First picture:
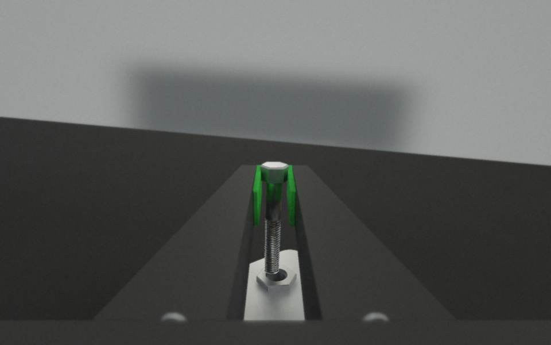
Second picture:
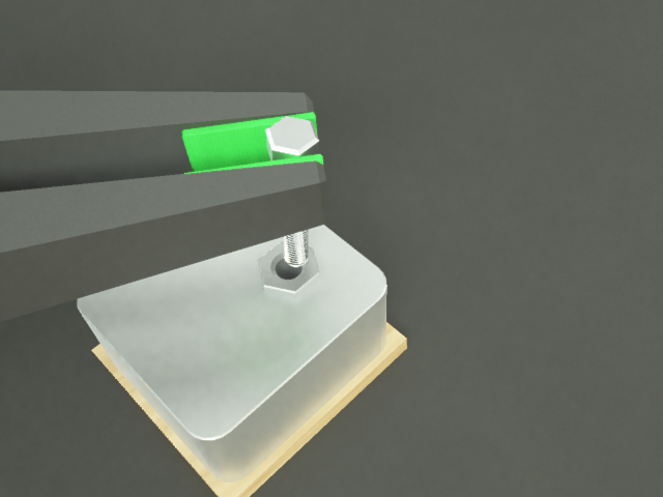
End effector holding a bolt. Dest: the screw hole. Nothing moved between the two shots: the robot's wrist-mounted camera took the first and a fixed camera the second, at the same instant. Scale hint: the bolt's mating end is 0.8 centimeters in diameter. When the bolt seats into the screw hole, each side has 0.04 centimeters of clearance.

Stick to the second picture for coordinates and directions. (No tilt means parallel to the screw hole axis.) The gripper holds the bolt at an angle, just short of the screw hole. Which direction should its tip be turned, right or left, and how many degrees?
Right, 4 degrees
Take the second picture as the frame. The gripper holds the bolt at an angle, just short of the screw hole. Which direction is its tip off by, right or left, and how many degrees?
Left, 4 degrees
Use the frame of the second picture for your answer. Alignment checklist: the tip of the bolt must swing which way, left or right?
right
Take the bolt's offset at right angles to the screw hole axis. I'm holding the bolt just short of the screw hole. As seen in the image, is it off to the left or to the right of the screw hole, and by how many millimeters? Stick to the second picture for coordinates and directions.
To the right, 3.0 mm
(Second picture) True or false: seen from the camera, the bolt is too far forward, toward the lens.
False
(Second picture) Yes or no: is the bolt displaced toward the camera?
No
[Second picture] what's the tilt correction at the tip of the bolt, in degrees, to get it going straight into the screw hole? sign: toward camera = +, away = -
+2°
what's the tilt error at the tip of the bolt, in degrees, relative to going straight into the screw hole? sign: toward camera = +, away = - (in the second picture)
-2°
